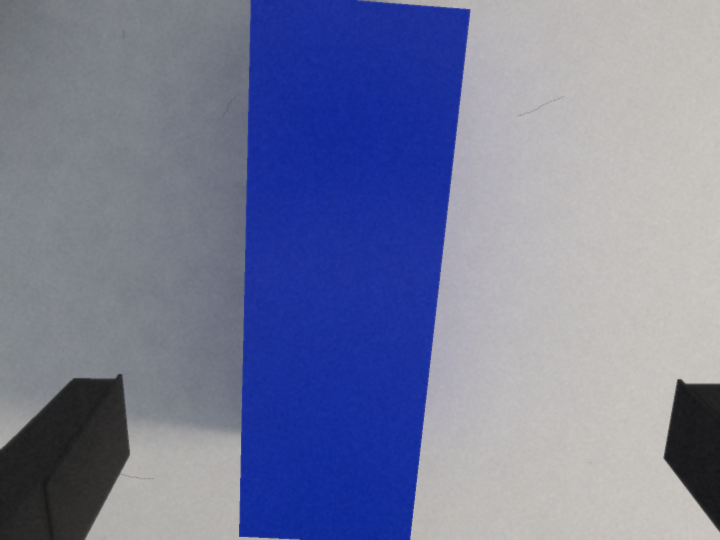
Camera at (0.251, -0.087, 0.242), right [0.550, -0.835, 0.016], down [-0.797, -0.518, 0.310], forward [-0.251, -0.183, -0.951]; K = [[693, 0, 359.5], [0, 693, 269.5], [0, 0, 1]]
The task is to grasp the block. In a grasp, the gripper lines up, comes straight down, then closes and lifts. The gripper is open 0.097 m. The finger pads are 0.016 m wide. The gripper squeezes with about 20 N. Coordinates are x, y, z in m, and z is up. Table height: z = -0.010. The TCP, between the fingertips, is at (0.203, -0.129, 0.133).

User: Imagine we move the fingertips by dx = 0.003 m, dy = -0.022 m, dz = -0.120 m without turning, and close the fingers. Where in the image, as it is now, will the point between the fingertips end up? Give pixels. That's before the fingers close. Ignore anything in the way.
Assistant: (433, 264)

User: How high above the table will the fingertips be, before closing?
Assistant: 0.022 m

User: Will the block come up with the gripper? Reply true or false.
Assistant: false

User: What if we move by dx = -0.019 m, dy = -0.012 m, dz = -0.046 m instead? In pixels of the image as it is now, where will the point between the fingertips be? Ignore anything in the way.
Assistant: (383, 400)

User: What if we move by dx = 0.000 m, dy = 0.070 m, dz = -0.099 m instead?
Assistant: (180, 131)

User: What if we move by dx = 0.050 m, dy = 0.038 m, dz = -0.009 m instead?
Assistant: (379, 48)

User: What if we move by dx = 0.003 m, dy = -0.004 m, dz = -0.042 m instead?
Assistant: (410, 323)
